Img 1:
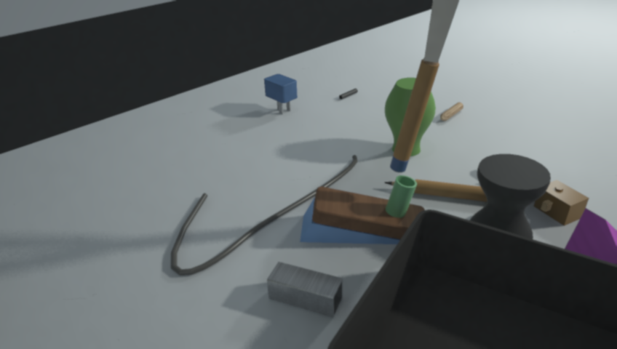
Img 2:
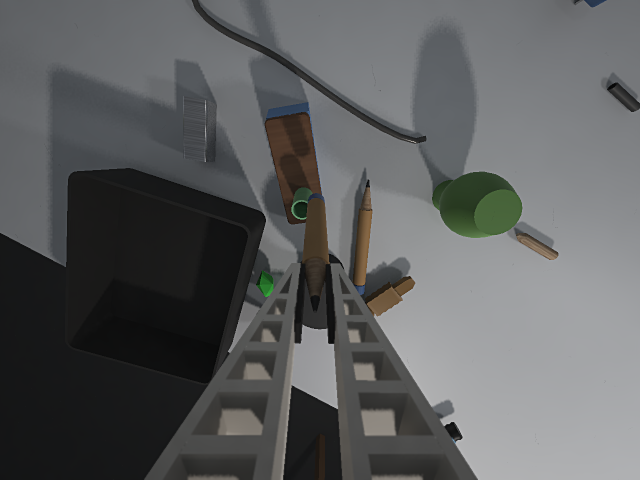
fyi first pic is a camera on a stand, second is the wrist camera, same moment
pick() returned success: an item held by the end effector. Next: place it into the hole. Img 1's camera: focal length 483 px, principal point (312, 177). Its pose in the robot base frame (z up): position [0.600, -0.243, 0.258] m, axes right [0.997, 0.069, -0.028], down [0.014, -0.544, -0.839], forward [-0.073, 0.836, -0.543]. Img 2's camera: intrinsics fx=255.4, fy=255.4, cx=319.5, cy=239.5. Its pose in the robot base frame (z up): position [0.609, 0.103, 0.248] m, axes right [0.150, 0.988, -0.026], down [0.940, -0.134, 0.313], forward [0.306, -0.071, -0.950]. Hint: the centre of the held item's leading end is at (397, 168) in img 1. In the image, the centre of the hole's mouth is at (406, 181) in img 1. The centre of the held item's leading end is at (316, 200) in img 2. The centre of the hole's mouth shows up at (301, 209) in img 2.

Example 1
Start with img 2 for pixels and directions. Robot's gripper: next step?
Move the item 10.7 mm left and 9.5 mm away from the camera. Then guide it straight in.

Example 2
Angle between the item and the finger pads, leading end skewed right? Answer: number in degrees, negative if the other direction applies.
0
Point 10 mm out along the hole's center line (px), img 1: (410, 170)
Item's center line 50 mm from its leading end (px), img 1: (414, 113)
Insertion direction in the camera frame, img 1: [-0.18, 0.82, 0.55]
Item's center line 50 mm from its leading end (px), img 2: (316, 229)
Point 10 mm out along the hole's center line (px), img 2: (301, 215)
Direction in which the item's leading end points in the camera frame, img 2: [-0.01, -0.48, 0.88]
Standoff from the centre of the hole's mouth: 2.1 mm
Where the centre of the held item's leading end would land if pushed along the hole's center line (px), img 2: (316, 199)
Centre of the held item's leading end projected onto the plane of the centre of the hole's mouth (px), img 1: (396, 171)
